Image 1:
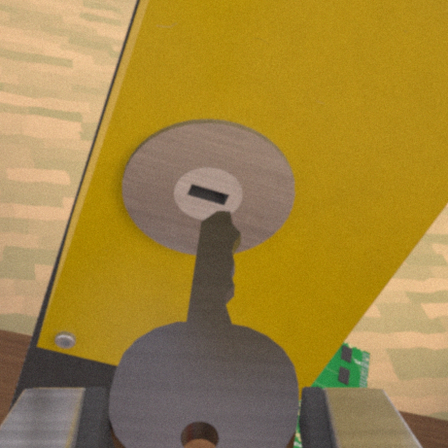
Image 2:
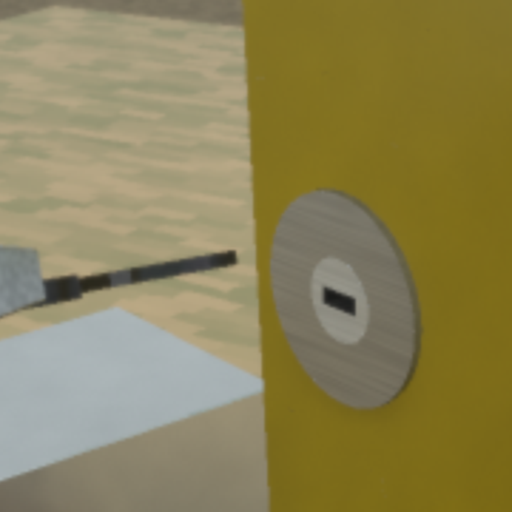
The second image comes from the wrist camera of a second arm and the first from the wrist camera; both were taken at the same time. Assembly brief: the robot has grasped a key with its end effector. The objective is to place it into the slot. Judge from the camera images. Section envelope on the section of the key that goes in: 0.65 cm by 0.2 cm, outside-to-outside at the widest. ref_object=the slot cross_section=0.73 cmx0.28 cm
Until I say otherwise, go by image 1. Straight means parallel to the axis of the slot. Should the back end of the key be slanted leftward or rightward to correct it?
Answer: It should be slanted rightward.

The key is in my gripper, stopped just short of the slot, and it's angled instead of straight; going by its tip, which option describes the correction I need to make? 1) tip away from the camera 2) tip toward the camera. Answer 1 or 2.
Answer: 2

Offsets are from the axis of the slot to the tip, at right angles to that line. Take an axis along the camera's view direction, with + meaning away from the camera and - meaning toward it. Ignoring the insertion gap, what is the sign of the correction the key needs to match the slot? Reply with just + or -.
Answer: +

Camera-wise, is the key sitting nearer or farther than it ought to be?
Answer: nearer

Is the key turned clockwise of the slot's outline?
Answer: No.

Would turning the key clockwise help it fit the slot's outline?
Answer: Yes.

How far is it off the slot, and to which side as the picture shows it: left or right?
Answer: 3 mm to the right

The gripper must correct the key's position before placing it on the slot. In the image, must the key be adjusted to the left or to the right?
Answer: To the left
